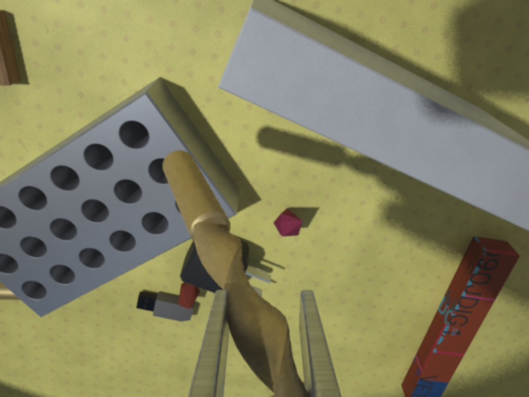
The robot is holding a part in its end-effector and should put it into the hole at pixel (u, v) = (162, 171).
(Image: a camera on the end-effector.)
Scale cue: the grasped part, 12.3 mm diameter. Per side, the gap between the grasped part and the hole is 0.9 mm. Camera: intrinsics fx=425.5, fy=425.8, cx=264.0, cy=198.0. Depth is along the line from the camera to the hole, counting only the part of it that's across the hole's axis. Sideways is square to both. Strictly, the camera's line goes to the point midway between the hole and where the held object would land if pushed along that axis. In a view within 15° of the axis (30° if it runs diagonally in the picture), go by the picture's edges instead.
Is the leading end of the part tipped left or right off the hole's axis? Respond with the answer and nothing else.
left

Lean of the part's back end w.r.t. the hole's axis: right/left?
right

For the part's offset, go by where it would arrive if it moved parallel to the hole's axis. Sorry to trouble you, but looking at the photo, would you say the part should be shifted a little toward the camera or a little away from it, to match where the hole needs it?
away

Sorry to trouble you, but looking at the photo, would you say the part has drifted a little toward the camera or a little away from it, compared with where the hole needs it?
toward

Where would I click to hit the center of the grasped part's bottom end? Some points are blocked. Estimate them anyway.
(178, 163)

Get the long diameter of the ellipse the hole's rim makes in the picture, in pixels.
29

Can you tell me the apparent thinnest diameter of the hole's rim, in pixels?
25

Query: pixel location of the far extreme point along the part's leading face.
(173, 174)

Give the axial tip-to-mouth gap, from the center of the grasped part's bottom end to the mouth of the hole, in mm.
43

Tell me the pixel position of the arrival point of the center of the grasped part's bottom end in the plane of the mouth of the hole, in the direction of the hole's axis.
(194, 127)
